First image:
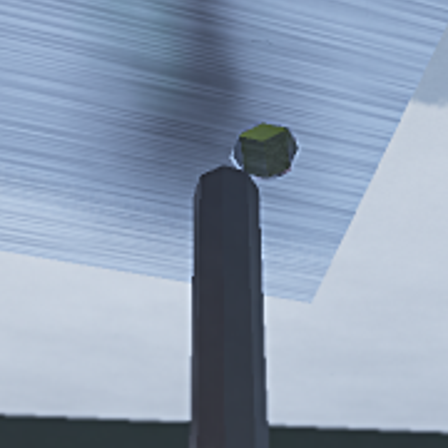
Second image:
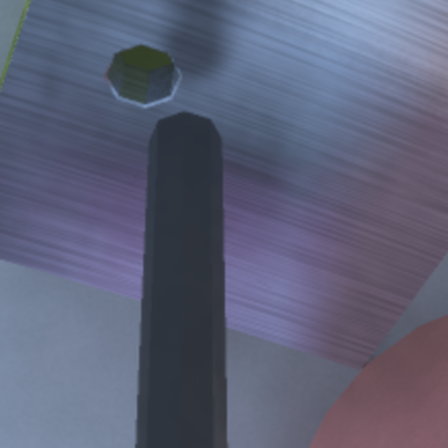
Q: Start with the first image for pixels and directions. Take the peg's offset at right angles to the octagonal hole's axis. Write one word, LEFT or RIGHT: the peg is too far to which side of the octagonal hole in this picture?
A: LEFT

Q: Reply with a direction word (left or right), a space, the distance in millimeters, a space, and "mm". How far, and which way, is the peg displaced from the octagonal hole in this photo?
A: left 5 mm

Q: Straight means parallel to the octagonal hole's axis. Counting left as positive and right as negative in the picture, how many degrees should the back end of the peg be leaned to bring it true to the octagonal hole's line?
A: -3°

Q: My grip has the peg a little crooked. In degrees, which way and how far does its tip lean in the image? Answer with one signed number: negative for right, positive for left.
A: -3°

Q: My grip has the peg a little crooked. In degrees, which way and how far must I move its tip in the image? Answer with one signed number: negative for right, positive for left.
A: 3°

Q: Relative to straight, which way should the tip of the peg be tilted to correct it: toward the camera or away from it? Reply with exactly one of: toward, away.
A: toward

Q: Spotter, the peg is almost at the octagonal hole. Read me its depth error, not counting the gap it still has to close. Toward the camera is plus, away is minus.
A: +2 mm

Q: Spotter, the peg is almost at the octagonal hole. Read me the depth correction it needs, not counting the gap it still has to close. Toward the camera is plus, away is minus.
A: -2 mm

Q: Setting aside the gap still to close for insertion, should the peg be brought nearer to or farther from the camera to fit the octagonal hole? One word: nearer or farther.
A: farther
